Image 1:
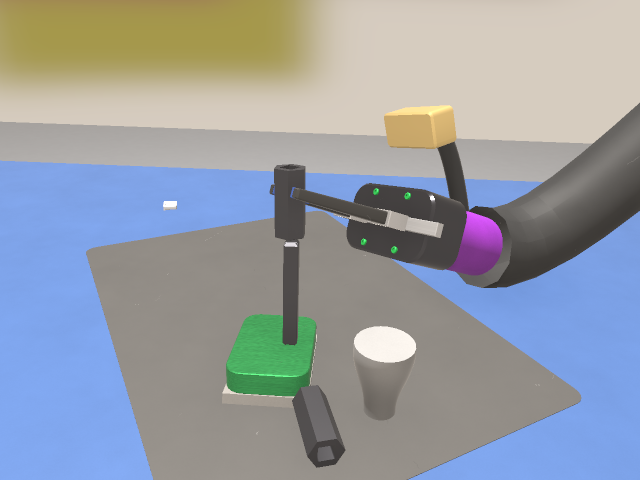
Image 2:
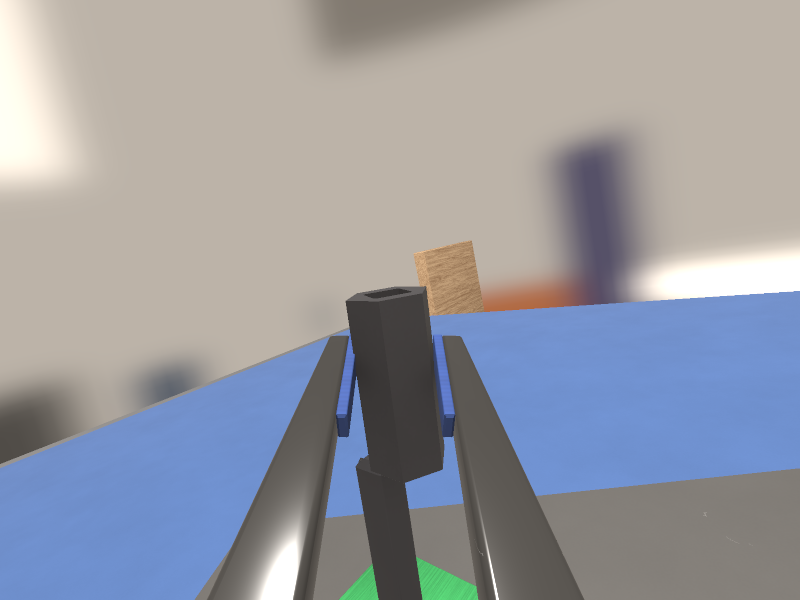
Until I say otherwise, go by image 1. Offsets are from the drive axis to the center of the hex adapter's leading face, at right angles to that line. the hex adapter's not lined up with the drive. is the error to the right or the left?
to the left

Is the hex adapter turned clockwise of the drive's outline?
Yes.

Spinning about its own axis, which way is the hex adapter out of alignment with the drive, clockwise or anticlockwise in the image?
It's out clockwise.

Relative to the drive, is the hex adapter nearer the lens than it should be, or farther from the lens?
Farther

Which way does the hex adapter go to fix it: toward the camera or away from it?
Toward the camera, 9.7 mm.

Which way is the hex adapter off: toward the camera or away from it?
Away from the camera, 9.7 mm.
